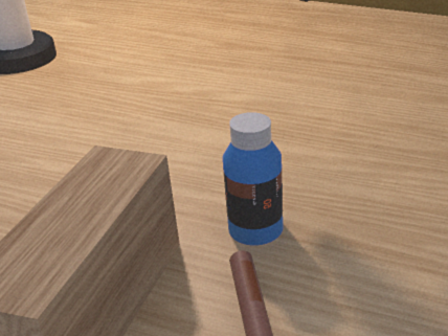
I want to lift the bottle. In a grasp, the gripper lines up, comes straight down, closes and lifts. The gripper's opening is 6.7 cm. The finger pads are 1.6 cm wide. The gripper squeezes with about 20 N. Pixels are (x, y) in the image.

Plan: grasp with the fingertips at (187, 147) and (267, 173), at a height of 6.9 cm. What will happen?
It slips out as the fingers close.
